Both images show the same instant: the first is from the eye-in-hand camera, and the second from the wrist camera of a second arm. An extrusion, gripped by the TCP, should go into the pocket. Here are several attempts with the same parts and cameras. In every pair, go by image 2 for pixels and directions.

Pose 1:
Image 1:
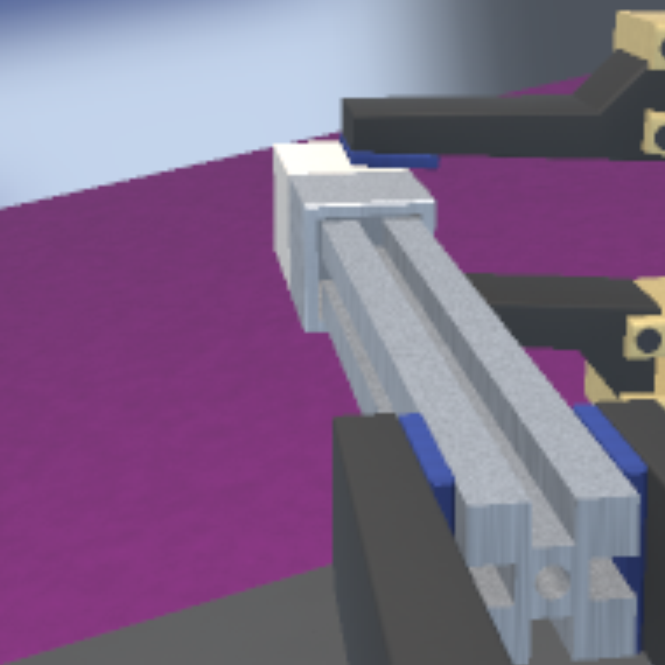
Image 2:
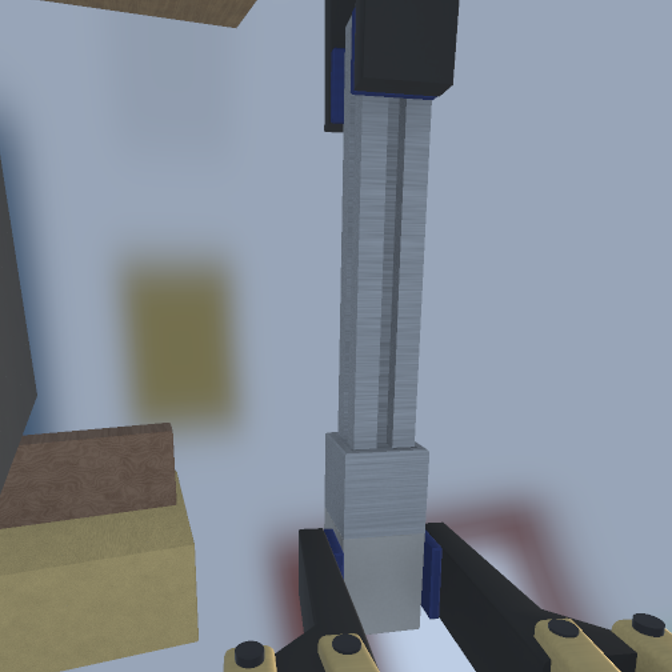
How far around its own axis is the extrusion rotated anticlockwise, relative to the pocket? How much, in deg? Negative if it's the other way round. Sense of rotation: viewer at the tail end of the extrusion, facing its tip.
0

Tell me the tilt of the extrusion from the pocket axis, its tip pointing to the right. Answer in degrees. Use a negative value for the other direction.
0

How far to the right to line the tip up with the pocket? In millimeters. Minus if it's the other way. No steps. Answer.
0.0

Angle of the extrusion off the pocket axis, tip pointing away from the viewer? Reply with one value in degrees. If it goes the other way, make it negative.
0

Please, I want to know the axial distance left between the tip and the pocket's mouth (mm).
0.1 mm

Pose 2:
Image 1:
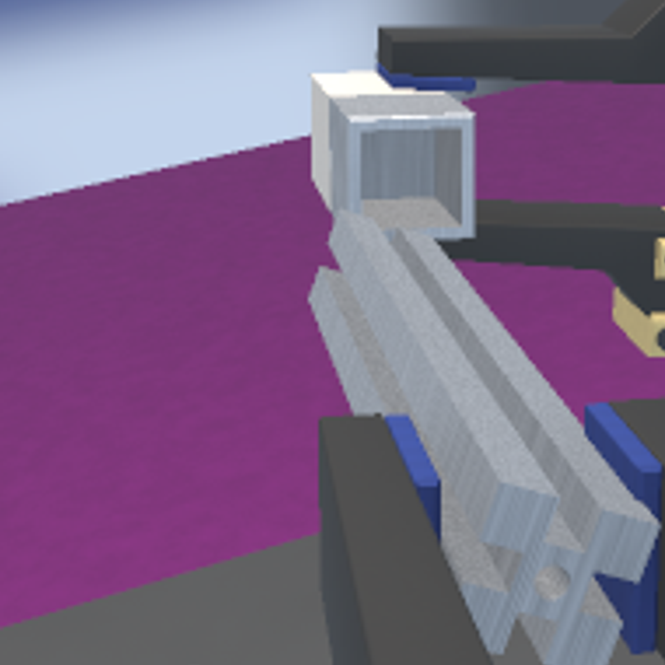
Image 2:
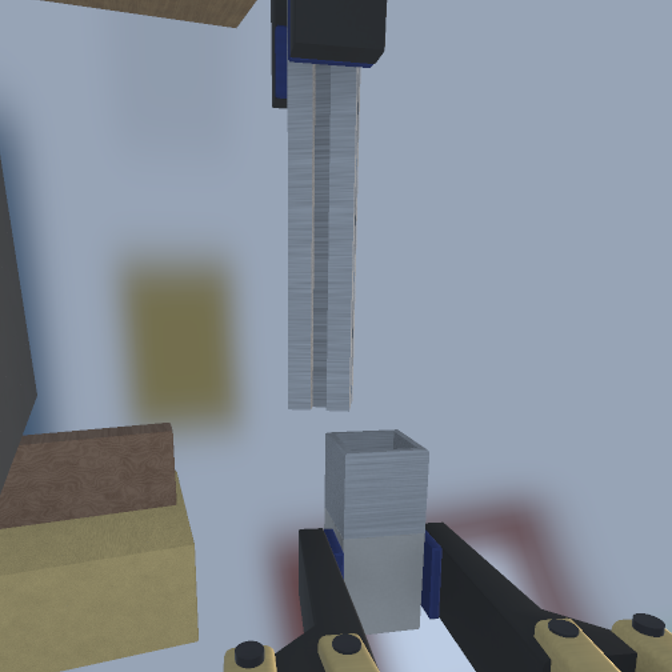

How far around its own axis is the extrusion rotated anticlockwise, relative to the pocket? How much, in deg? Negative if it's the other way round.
-19

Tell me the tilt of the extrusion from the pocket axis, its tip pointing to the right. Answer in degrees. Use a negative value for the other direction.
0

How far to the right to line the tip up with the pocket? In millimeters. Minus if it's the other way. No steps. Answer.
13.5

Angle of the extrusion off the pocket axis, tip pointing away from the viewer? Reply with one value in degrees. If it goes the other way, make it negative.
0

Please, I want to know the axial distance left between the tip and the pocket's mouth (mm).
7.9 mm
